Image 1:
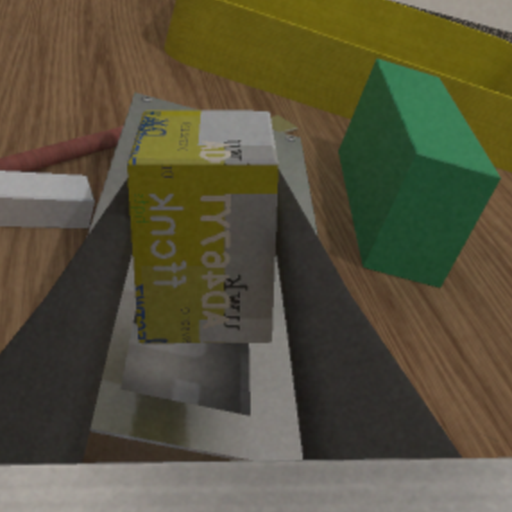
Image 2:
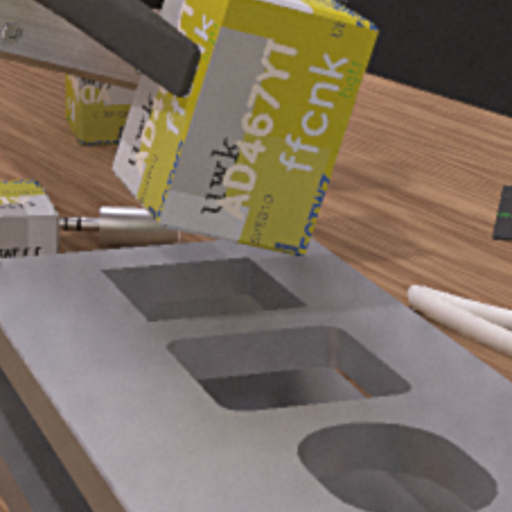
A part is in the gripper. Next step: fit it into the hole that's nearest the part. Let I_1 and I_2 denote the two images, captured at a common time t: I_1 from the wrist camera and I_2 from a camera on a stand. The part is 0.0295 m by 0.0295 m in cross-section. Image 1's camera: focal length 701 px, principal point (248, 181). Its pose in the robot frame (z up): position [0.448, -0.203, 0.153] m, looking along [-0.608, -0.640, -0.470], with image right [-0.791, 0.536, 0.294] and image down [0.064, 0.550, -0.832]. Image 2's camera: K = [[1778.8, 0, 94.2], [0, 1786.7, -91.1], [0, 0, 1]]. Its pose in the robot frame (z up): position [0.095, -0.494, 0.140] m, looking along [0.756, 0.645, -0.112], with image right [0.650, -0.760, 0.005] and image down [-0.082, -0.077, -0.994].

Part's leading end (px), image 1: (207, 306)
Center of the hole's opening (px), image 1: (190, 355)
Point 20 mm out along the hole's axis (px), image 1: (212, 294)
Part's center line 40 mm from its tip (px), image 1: (205, 152)
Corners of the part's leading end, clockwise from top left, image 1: (154, 275), (262, 274), (267, 342), (143, 343)
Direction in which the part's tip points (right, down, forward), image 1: [-0.01, 0.90, 0.43]
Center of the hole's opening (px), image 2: (201, 287)
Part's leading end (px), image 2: (204, 214)
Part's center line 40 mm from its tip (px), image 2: (269, 11)
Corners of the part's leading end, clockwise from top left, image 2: (115, 175), (244, 203), (297, 256), (160, 226)
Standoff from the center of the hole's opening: 14.6 mm
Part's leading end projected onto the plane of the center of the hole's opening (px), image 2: (203, 290)
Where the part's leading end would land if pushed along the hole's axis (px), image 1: (191, 350)
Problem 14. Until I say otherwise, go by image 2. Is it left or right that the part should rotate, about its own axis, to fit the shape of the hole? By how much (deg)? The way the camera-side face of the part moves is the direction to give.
0°
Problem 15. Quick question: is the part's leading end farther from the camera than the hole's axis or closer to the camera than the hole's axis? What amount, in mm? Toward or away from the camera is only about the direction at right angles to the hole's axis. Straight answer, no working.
Closer, 1.7 mm
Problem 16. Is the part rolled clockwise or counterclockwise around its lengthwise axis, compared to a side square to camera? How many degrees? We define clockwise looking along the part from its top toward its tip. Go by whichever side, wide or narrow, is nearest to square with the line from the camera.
Counterclockwise, 25°
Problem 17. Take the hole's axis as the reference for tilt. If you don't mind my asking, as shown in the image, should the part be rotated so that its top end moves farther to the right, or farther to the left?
Its top end should move 17° farther to the left.
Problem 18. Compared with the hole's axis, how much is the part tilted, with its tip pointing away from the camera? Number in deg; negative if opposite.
-1
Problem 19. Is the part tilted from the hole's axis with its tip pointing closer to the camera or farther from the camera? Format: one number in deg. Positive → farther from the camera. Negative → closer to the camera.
-1
